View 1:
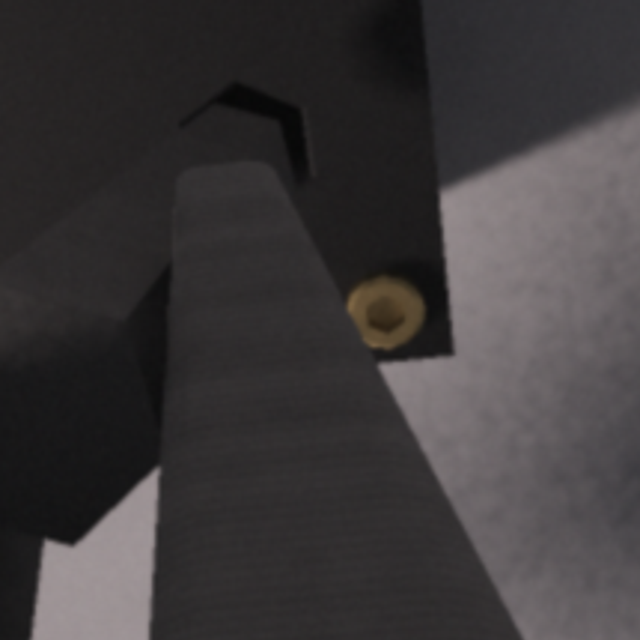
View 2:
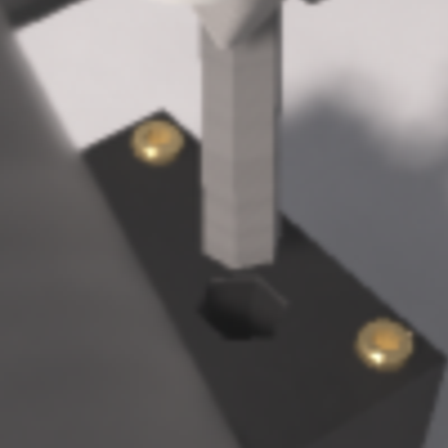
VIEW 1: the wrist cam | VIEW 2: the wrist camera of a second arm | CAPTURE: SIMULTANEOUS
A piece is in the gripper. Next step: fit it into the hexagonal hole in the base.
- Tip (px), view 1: x=233, y=167
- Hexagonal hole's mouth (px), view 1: x=247, y=150
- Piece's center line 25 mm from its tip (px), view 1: x=173, y=240
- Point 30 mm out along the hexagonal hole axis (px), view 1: x=204, y=299
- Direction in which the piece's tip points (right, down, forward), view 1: [0.07, -0.30, 0.95]
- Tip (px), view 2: x=241, y=243
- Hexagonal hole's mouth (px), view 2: x=242, y=307
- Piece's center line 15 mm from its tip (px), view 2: x=241, y=145
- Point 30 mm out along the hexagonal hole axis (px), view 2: x=270, y=132
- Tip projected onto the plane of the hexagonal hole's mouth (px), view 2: x=233, y=298
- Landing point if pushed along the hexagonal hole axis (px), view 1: x=245, y=129

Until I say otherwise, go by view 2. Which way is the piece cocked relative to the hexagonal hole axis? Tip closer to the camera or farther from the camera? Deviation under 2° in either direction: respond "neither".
Closer

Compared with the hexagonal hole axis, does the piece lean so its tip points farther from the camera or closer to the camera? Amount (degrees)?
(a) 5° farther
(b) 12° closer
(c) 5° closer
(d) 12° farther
c

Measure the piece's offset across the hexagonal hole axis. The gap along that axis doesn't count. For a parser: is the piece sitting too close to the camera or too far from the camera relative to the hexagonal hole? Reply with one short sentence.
It is too far from the camera.

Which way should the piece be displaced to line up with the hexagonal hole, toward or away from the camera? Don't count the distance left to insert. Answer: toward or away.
toward

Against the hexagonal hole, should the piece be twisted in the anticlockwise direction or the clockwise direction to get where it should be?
clockwise

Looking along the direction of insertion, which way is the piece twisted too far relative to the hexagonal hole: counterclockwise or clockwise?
counterclockwise

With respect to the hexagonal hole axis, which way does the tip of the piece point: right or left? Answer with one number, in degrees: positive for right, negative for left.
7

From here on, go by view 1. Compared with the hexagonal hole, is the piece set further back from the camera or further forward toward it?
Further forward

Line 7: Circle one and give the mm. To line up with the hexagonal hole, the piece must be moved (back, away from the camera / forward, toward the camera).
Back, away from the camera, 1.6 mm

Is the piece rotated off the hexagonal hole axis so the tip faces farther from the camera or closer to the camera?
Farther

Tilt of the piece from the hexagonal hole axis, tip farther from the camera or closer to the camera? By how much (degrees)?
8° farther
